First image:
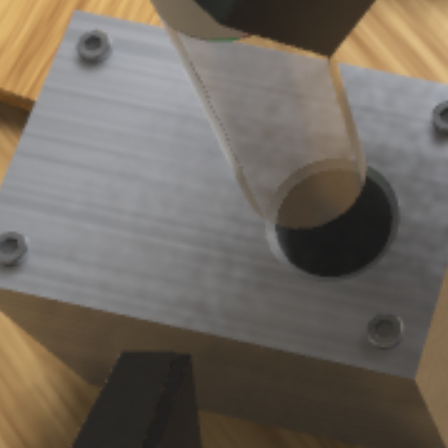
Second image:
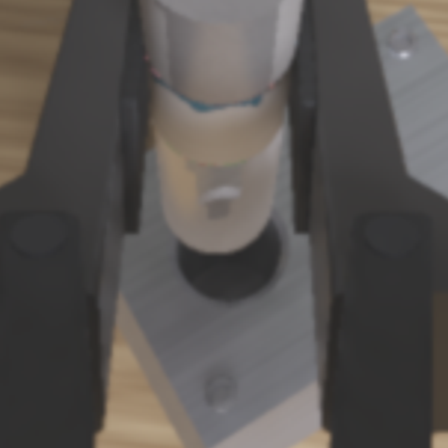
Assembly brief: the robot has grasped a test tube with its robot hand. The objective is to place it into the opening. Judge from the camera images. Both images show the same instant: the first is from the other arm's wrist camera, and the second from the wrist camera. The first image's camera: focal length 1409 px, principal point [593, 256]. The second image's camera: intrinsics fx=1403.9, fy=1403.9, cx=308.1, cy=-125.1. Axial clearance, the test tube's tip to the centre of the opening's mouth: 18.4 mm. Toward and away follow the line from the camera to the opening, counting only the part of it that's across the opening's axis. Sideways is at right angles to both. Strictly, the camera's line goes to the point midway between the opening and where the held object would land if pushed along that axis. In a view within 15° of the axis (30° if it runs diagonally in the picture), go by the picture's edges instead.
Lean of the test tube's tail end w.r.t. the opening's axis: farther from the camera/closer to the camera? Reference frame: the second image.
Closer
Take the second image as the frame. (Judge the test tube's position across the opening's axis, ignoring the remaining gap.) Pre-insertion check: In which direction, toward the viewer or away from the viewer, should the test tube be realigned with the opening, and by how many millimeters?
Toward the viewer, 1.4 mm
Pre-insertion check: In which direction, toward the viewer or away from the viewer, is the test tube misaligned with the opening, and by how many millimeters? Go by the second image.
Away from the viewer, 1.4 mm
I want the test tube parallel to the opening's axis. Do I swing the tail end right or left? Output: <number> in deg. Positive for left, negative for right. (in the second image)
0.8
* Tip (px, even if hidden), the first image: [305, 175]
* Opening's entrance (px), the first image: [332, 219]
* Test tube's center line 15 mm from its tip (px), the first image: [281, 114]
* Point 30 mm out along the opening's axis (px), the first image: [284, 117]
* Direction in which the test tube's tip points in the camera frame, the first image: [-0.01, 0.42, 0.91]
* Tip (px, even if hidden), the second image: [217, 199]
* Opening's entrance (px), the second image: [228, 246]
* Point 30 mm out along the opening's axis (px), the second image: [228, 180]
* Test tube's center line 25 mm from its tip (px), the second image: [218, 145]
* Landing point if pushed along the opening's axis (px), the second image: [218, 237]
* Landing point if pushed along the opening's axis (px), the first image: [333, 232]
